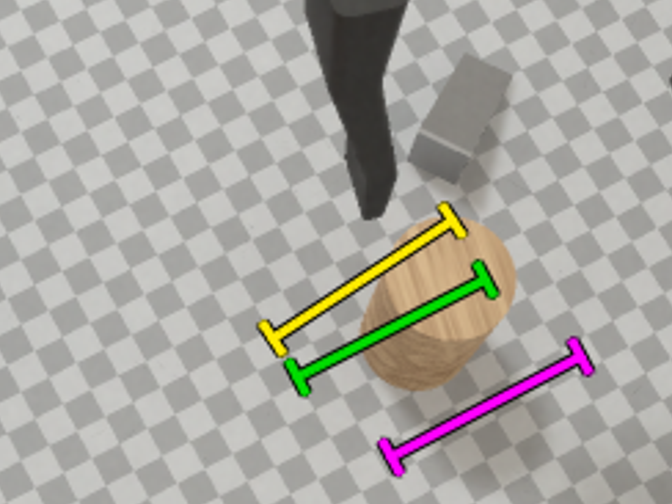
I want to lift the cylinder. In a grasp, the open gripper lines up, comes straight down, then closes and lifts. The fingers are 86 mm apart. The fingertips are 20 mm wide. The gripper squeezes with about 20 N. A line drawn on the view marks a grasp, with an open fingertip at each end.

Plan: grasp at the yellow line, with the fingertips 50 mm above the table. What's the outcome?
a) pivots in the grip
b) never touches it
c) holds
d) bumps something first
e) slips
e
